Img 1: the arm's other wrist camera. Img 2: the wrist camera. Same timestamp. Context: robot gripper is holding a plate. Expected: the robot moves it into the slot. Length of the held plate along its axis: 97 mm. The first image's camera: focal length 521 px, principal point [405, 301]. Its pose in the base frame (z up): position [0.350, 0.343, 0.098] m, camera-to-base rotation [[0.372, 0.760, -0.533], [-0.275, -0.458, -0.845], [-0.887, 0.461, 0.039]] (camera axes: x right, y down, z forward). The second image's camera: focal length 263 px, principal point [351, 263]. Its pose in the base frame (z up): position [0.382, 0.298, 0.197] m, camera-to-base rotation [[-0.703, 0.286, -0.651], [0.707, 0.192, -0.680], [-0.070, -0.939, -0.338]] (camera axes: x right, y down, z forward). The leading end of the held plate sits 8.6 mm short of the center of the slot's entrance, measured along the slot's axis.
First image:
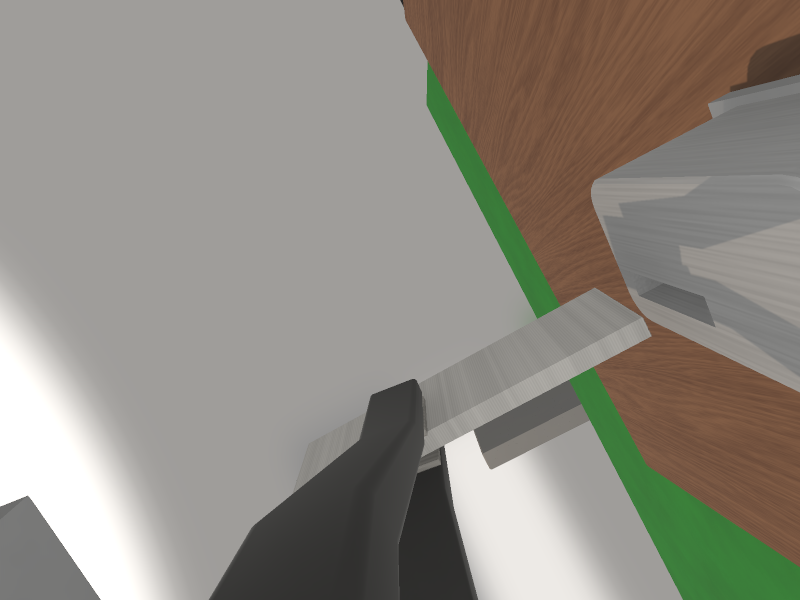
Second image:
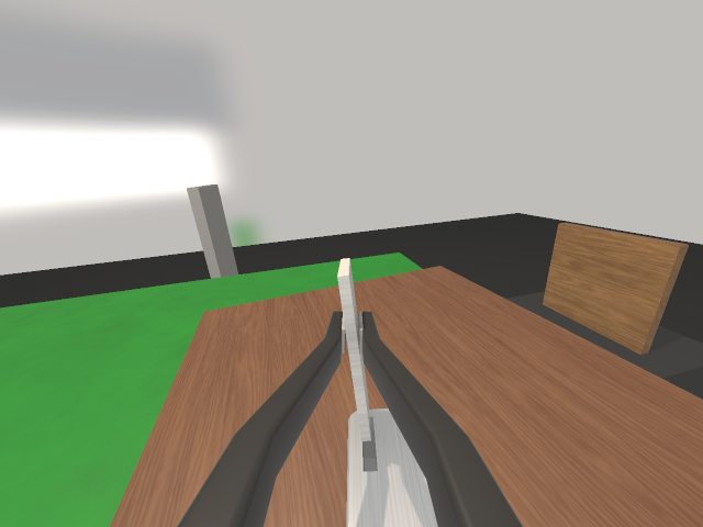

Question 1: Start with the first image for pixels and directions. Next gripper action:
Swing the plate's tail end 5° nearer to the camera, pivoting on its tip. Shift the plate 0.0023 m toward the bottom of the picture and 0.0078 m nearer to the camera. Then guide it straight in.
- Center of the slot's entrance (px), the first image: [667, 296]
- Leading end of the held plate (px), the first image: [620, 309]
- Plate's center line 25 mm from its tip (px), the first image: [533, 355]
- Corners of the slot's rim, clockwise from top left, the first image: [628, 271], [704, 296], [715, 327], [638, 295]
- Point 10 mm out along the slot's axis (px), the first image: [629, 315]
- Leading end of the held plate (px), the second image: [365, 418]
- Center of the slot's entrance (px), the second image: [368, 441]
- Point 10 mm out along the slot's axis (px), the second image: [367, 429]
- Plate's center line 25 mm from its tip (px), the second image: [360, 384]
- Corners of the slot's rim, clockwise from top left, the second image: [361, 417], [373, 416], [377, 471], [363, 471]
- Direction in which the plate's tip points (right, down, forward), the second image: [0.12, 0.95, 0.27]
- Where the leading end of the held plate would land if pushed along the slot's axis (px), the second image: [366, 428]
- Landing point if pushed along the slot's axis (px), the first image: [651, 293]
